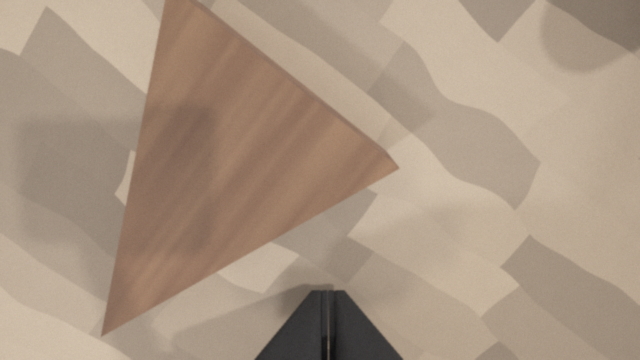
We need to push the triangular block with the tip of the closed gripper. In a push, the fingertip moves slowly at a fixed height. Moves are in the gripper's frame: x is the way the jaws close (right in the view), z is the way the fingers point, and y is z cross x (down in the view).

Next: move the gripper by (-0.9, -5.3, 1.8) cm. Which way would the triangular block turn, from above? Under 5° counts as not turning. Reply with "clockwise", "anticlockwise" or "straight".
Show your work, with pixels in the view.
The push goes from (328, 302) to (299, 154).
In the view, it goes mostly up.
The center of mass is at (230, 166). Projected to the push's height, it's at (235, 161).
The push's line passes right of the center of mass.
Pushing up, right of the center of mass, turns it counterclockwise.
Answer: anticlockwise

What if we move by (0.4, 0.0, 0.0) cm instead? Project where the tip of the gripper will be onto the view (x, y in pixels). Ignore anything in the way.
(340, 302)
